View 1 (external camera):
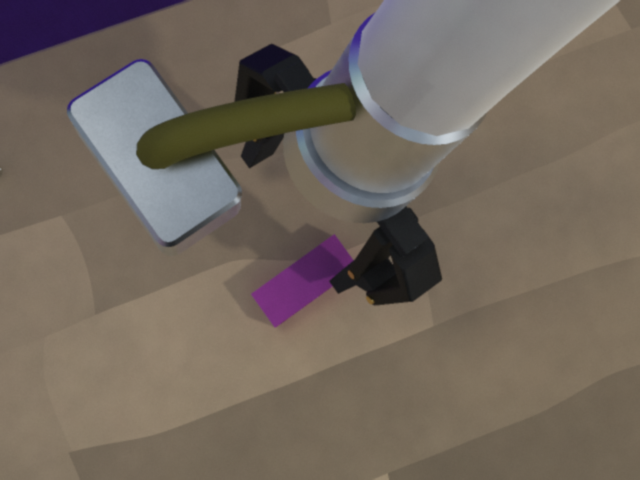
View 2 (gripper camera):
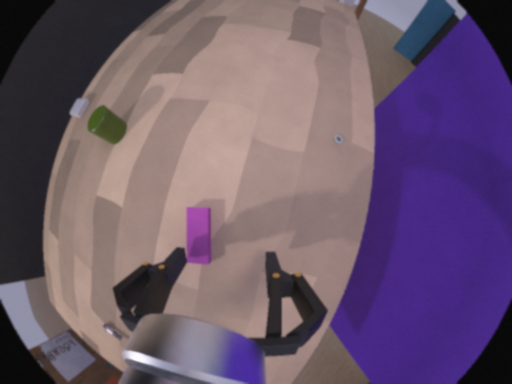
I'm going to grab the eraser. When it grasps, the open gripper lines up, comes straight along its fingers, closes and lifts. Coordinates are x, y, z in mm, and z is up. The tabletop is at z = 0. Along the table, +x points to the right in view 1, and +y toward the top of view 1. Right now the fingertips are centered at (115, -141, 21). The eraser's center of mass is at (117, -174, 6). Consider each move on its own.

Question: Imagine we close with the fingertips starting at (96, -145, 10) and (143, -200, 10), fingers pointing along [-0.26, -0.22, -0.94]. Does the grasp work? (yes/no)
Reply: yes

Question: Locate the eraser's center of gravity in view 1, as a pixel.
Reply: (304, 281)

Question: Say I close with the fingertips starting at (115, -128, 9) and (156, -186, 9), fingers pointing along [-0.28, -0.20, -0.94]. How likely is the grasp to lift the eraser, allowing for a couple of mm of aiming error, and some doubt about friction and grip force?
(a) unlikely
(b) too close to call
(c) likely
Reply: c

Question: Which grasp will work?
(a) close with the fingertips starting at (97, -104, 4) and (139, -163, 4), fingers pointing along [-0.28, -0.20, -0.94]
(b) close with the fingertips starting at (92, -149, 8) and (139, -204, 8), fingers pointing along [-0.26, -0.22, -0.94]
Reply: (b)

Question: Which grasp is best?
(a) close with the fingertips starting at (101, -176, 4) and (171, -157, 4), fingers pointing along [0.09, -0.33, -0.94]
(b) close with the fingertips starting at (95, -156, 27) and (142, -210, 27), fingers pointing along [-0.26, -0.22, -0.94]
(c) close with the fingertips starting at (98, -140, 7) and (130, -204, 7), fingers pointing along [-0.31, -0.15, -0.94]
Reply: (c)

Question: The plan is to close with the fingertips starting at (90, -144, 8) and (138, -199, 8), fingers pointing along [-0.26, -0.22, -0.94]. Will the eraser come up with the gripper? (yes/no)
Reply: yes
